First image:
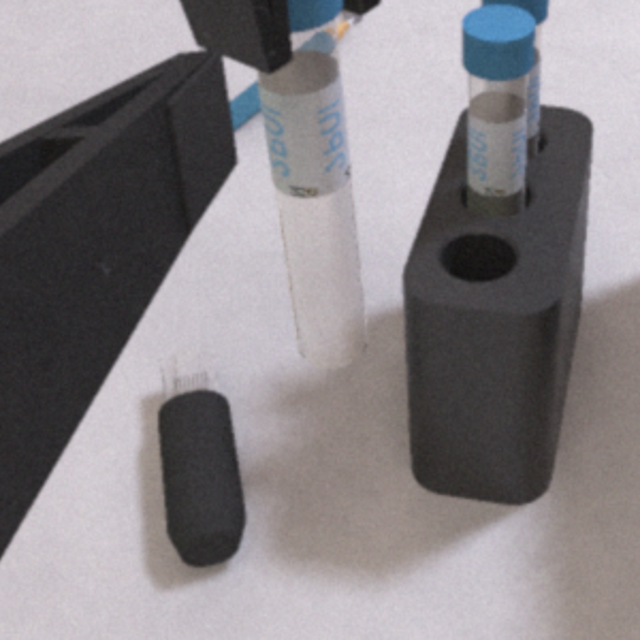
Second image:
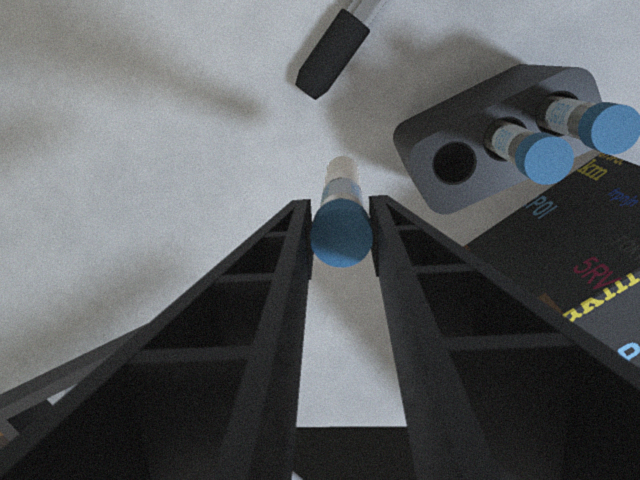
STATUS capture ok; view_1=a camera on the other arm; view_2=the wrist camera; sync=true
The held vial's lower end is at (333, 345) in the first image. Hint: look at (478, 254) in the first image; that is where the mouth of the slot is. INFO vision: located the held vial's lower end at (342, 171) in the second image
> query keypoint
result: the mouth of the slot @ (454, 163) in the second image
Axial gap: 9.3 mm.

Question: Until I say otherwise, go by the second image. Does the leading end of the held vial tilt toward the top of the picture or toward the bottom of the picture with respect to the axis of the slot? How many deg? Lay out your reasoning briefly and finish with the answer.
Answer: Leading end at (342, 171)
50 mm back along its center line: (341, 209)
If it were straight, that would be at (345, 210)
The difference has a component of 1.5 px toward the top of the picture
At about 3.55 px/mm, that's 1.5 / 3.55 = 0.4 mm
Its tail end leans asin(0.4 / 50) = 0° that way
Answer: 0°

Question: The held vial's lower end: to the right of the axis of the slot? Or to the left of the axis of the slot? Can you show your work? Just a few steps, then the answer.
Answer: Leading end at (342, 171), slot at (454, 163)
Gap along the axis ≈ 9.3 mm
Pushed straight in, it lands at (342, 166)
Its miss has a component of 112.1 px to the left
Scale that way ≈ 2.67 px/mm
Offset = 112.1 / 2.67 = 42.0 mm
Answer: Left

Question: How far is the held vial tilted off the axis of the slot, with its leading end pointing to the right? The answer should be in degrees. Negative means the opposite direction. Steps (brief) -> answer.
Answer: Leading end at (342, 171)
50 mm back along its center line: (341, 209)
If it were straight, that would be at (345, 210)
The difference has a component of 4.1 px to the left
At about 3.69 px/mm, that's 4.1 / 3.69 = 1.1 mm
Its tail end leans asin(1.1 / 50) = 1° that way, so its leading end points to the right
Answer: 1
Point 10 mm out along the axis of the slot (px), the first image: (478, 215)
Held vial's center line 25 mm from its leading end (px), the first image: (319, 232)
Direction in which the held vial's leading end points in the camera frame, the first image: [0.00, 0.81, 0.58]
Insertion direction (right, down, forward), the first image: [-0.02, 0.82, 0.57]
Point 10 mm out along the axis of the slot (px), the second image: (460, 169)
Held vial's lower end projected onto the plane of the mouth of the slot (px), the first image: (337, 383)

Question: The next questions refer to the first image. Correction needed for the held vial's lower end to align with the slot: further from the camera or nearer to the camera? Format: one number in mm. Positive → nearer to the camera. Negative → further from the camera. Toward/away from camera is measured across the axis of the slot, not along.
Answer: -32.1

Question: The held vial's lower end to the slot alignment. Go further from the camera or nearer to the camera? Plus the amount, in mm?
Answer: 32.1 mm further

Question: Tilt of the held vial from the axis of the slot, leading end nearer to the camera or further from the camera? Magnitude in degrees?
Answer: 1° further
